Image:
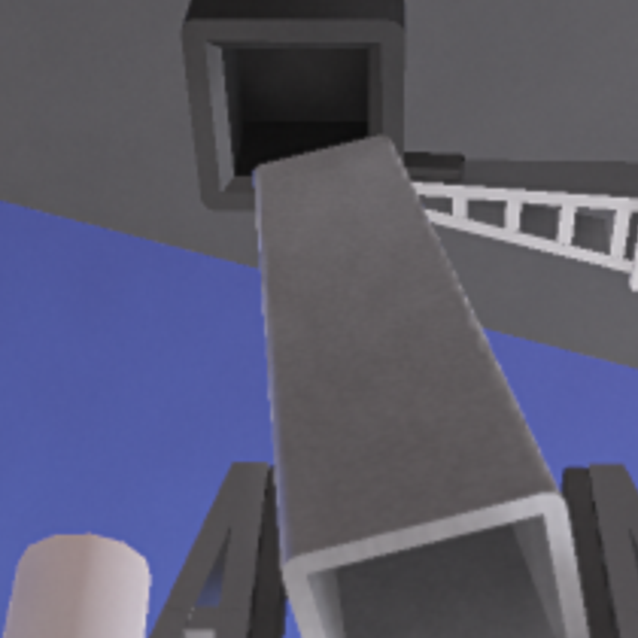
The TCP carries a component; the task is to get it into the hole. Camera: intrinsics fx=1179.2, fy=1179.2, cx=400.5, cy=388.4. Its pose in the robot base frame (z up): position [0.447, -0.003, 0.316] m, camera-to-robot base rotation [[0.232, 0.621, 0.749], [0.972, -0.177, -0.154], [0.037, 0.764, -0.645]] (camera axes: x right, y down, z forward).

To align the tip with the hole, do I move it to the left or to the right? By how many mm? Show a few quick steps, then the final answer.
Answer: Tip at (337, 216), hole at (297, 121)
Gap along the axis ≈ 20.6 mm
Pushed straight in, it lands at (342, 143)
Its miss has a component of 46.7 px to the right
Scale that way ≈ 6.47 px/mm
Offset = 46.7 / 6.47 = 7.2 mm
=> 7.2 mm left
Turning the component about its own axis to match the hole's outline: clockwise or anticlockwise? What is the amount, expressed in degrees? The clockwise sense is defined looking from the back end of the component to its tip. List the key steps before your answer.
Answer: Across its tip, its midline runs from (269, 233) to (405, 199)
Matched to the hole, that would run from (267, 220) to (406, 213)
So it's rolled about 12° anticlockwise
=> 12° clockwise
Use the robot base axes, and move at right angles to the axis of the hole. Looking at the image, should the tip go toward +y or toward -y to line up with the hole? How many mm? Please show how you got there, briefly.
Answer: Move to the right ≈ -7.2 mm, along [0.36, 0.93, 0.05]
Move away from the viewer ≈ -2.9 mm, along [0.92, -0.36, 0.14]
y: -7.2 × 0.93 + -2.9 × -0.36 = -5.7 mm
=> 5.7 mm -y
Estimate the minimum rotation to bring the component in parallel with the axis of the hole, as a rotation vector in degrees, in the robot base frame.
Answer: [11, 13, 2]
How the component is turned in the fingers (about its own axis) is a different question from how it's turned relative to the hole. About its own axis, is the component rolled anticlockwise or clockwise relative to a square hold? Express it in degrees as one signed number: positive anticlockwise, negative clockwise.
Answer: 13
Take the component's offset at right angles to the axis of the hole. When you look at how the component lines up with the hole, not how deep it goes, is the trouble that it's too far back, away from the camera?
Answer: Yes
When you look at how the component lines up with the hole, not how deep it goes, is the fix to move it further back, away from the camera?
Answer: No
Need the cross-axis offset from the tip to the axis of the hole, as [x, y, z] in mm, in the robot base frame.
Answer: [-5.3, -5.7, -0.8]
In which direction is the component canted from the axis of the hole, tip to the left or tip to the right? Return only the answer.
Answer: Left
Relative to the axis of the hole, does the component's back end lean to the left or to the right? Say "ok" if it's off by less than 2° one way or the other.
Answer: Right
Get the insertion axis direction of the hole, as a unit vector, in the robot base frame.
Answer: [0.15, 0.00, -0.99]
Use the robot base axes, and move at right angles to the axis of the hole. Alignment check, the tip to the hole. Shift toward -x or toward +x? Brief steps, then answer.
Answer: Move to the right ≈ -7.2 mm, along [0.36, 0.93, 0.05]
Move away from the viewer ≈ -2.9 mm, along [0.92, -0.36, 0.14]
x: -7.2 × 0.36 + -2.9 × 0.92 = -5.3 mm
=> -x
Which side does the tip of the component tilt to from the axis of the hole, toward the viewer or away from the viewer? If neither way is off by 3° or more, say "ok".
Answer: Away
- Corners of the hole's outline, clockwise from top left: (219, 54), (368, 55), (369, 183), (232, 182)
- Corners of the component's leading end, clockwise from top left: (251, 167), (390, 132), (419, 263), (287, 296)
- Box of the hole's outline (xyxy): [219, 54, 369, 183]
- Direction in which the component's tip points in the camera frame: [-0.13, -0.45, 0.89]
